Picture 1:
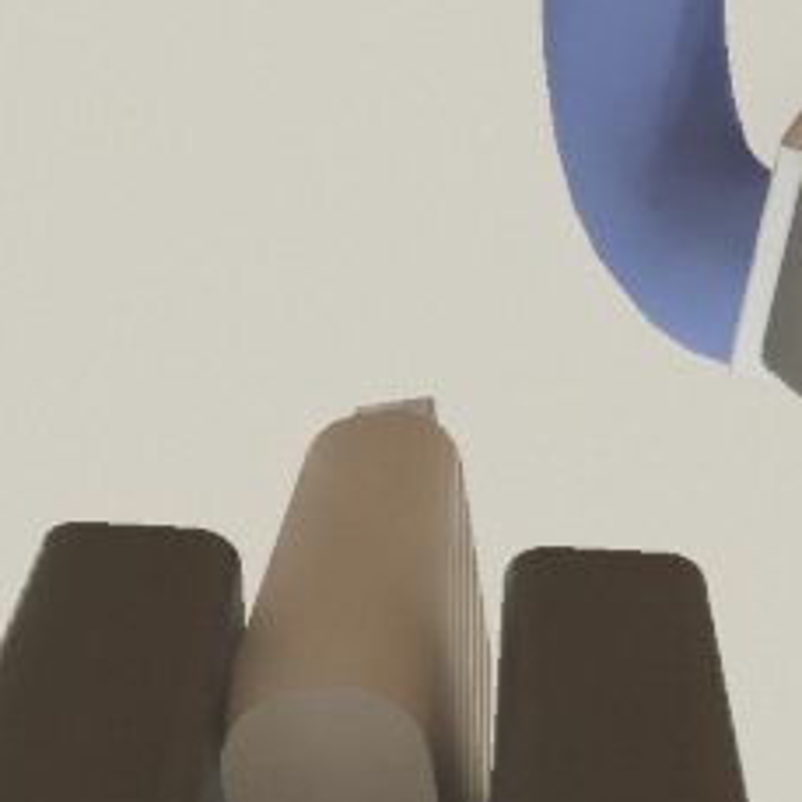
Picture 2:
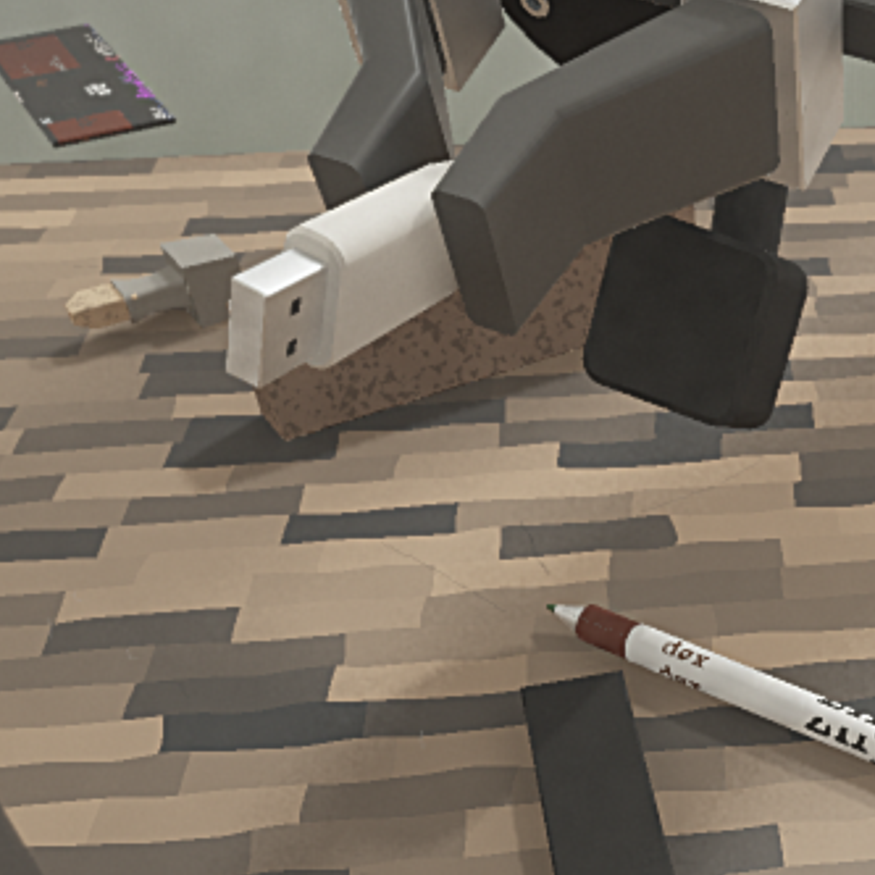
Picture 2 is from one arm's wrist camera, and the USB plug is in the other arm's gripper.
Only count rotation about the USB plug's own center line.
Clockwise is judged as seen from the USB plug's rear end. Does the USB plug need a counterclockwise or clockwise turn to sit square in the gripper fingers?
clockwise
